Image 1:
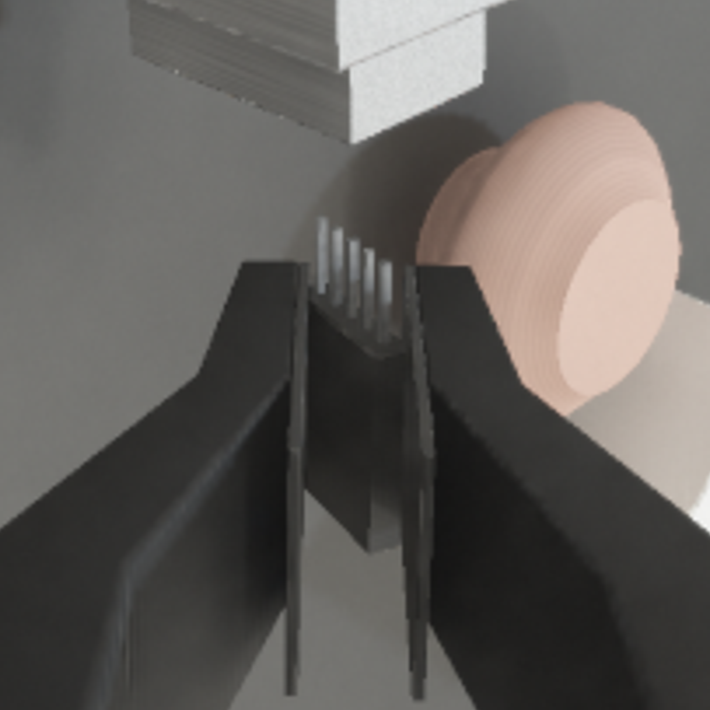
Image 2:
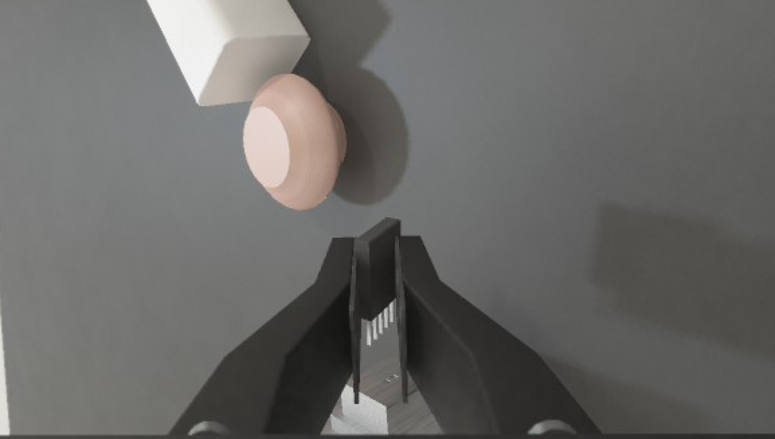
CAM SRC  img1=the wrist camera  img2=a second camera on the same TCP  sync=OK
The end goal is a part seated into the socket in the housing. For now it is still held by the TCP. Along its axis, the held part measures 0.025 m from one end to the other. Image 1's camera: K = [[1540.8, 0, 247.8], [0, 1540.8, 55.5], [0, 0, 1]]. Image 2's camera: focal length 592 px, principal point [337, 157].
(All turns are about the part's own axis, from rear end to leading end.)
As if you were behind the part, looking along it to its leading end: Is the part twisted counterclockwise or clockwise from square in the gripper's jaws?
Clockwise
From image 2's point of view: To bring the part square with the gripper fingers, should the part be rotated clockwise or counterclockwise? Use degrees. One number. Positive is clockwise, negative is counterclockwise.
-30
